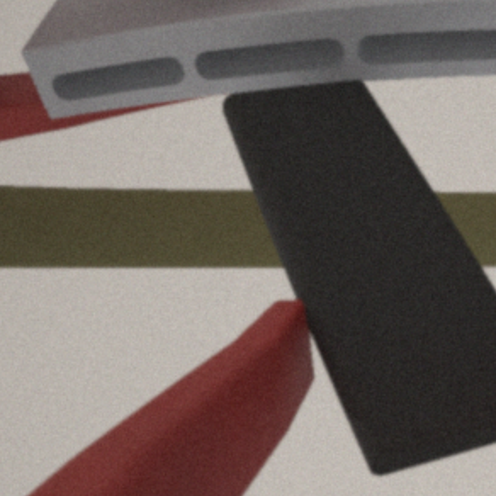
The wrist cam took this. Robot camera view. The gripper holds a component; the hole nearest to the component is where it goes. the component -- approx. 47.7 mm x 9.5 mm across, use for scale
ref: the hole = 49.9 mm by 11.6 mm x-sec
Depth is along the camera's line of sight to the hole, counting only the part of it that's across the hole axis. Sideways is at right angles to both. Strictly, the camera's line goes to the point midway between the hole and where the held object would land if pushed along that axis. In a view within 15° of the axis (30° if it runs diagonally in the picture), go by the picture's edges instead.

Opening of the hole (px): (268, 59)
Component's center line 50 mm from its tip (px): (344, 191)
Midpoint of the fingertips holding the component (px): (427, 336)
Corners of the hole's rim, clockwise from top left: (191, 53), (341, 37), (346, 67), (199, 81)
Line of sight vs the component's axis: 36 deg
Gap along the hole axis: 10 mm
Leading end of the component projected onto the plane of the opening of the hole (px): (299, 79)
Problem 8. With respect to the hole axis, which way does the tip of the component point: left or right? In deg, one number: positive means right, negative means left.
-22
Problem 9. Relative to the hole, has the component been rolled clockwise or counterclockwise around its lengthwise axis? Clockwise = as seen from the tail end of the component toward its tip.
Clockwise
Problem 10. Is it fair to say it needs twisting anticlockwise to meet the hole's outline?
Yes
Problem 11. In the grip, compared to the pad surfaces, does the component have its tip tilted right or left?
Left
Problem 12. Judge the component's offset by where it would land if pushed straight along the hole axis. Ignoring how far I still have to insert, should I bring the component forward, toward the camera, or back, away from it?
I should bring it forward.
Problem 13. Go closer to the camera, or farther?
Closer.
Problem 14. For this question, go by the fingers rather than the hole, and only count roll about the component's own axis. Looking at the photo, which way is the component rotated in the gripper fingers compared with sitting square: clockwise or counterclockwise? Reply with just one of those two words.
clockwise
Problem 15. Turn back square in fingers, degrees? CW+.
-15°
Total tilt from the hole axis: 23 deg
